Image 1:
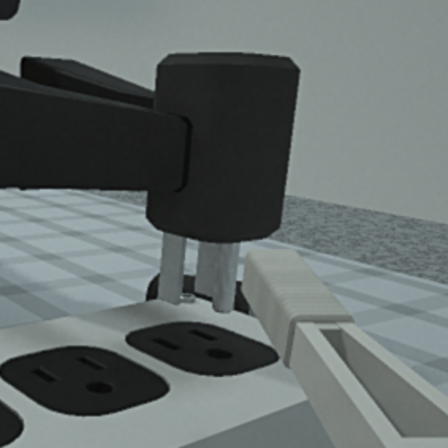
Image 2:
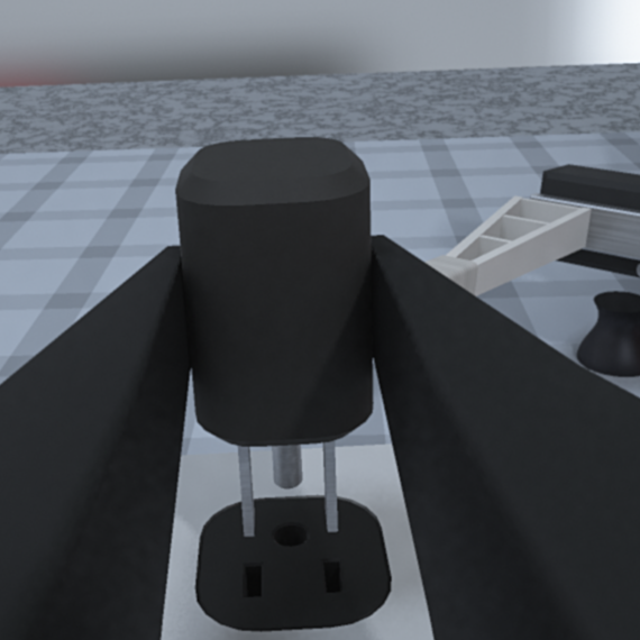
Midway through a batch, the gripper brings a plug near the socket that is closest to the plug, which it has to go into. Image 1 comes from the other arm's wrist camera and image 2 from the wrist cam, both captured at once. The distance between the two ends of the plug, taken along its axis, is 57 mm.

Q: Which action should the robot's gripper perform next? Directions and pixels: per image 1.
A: It's lined up and straight, so push it straight in.
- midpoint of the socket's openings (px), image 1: (200, 345)
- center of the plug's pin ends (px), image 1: (203, 304)
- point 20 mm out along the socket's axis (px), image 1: (208, 266)
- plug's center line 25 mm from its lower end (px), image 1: (213, 200)
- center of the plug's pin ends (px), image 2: (289, 503)
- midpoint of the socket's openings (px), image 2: (292, 556)
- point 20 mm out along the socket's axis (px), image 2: (286, 451)
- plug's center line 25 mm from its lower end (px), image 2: (282, 363)
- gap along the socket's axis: 10.6 mm
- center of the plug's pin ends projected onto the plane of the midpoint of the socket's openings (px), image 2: (292, 558)
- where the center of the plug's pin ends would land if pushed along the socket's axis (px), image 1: (199, 345)

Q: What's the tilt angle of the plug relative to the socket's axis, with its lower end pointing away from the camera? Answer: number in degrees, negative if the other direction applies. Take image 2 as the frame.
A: 0.0
